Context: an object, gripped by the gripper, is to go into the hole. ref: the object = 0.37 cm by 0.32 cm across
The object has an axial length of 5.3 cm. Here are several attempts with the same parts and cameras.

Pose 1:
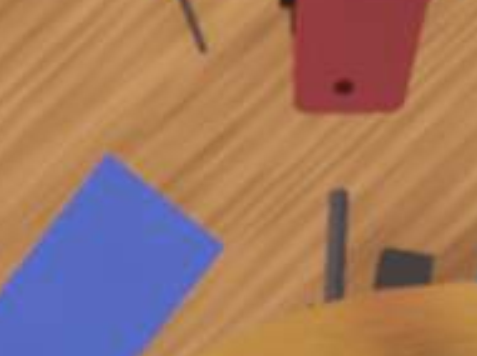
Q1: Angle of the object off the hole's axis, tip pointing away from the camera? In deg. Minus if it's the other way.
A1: -8
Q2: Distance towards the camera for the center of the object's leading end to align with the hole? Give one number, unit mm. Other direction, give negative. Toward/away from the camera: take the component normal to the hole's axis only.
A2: -5.4
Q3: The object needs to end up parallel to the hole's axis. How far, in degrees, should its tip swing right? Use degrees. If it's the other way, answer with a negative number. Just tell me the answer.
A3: -6
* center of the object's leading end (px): [339, 192]

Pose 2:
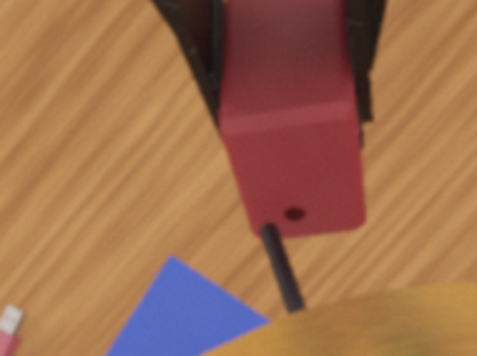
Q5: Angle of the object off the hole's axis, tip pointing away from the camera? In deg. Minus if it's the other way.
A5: 7
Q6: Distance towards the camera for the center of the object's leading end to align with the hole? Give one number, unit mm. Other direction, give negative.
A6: 0.6
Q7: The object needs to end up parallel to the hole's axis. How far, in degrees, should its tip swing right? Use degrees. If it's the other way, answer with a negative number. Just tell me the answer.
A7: 14
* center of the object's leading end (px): [268, 228]

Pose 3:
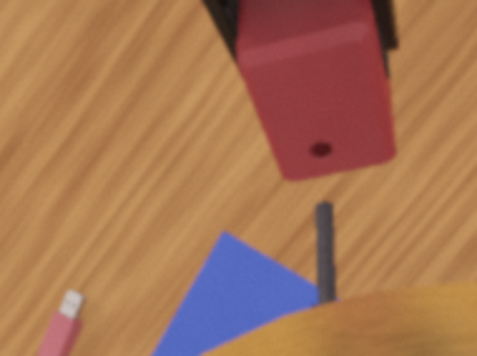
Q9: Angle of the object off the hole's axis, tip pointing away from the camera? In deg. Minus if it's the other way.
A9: -3
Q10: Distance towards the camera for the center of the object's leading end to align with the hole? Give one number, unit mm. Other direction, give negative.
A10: 1.8
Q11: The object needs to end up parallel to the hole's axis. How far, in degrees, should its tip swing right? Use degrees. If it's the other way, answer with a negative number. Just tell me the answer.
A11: 0
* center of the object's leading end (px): [324, 206]

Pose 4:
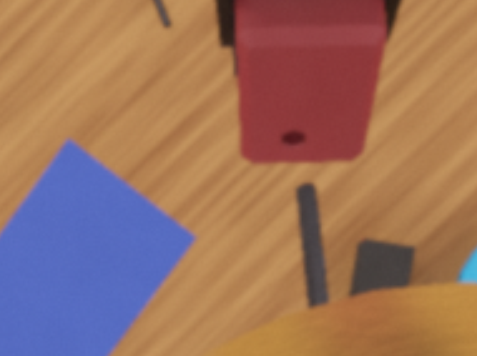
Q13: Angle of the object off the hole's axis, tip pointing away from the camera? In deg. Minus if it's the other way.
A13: -10
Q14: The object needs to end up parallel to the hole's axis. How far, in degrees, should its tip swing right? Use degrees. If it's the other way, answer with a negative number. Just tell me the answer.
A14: 3
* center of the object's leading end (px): [306, 187]

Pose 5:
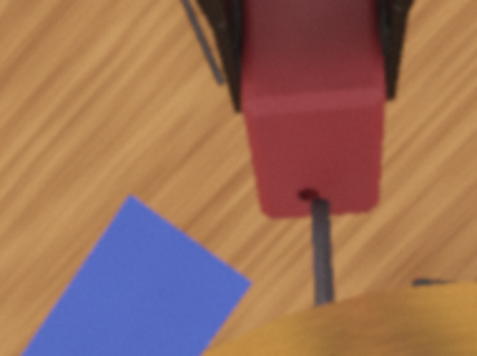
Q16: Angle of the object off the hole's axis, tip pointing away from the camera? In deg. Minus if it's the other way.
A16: 0
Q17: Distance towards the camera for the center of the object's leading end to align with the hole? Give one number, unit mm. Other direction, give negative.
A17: -1.2
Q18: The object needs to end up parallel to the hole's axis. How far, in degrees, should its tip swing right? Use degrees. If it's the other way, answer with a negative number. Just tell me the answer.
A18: 0
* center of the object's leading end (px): [319, 202]

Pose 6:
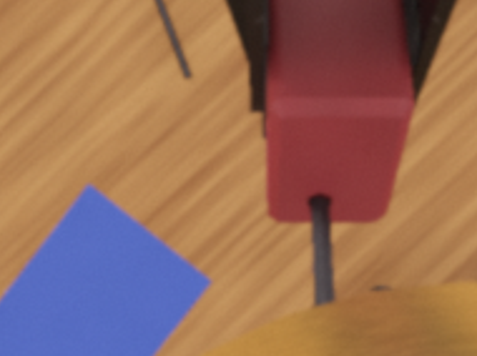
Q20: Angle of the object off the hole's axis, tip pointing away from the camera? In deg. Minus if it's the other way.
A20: 0
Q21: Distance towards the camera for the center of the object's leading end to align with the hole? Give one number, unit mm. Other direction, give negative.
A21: 0.0
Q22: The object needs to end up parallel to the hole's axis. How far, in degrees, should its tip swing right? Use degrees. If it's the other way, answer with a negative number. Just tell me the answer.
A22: 0
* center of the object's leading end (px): [319, 202]

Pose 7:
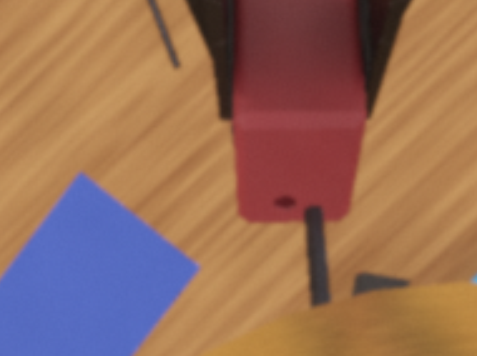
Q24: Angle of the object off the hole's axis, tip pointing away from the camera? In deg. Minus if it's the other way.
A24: 6
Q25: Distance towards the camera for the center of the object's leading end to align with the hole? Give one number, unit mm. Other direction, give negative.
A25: -6.0
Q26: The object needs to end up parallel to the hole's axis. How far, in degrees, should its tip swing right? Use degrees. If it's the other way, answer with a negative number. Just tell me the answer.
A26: 2
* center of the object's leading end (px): [313, 210]

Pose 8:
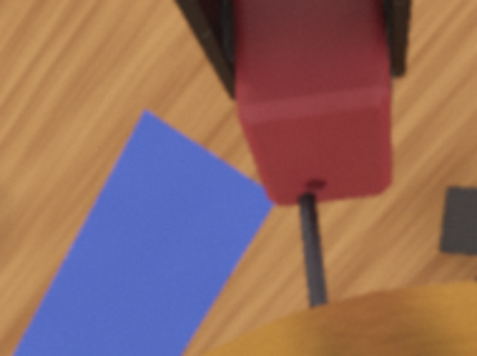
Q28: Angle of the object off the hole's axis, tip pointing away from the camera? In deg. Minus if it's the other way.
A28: 5
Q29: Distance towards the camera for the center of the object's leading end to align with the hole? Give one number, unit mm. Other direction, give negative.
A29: 3.1
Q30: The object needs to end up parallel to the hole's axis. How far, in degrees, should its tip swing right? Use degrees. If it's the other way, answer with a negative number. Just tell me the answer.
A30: 3
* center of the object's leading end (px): [306, 196]
